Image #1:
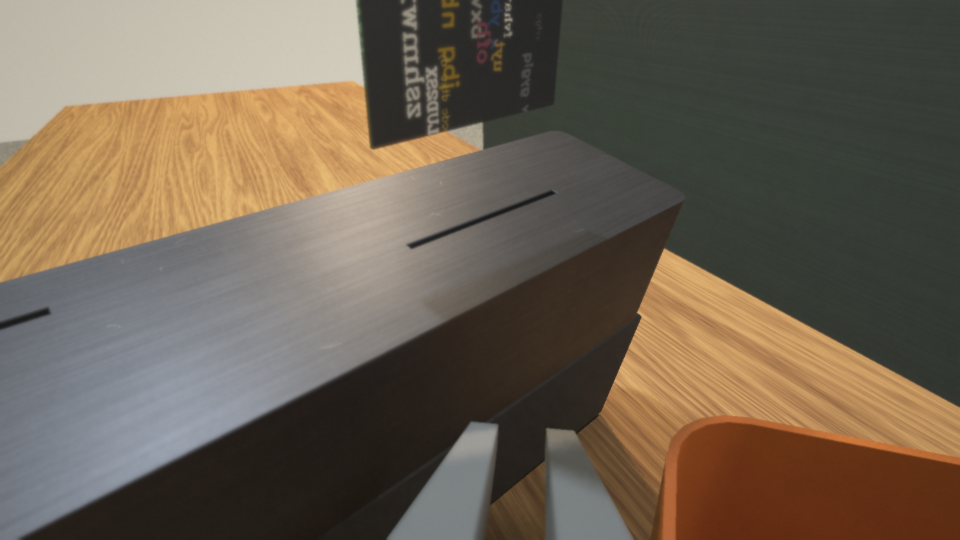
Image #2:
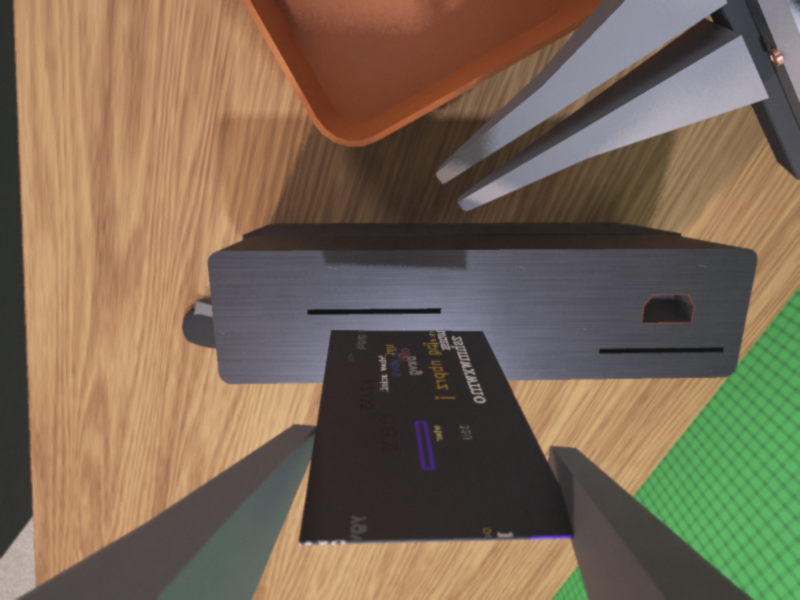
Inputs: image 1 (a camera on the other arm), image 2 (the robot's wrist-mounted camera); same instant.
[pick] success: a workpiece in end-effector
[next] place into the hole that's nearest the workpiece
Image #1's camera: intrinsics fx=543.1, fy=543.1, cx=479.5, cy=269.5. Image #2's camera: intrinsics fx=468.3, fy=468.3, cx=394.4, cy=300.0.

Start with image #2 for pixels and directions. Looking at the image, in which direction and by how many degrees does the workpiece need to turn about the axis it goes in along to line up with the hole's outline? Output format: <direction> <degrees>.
counterclockwise 2
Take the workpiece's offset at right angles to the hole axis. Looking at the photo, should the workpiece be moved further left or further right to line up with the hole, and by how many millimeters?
Further left, 12.1 mm
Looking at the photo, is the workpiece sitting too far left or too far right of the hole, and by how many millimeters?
Too far right, 12.1 mm
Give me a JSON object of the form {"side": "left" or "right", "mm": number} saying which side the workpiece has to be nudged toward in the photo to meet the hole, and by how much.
{"side": "left", "mm": 12.1}
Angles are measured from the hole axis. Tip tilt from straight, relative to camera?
9° toward the camera.
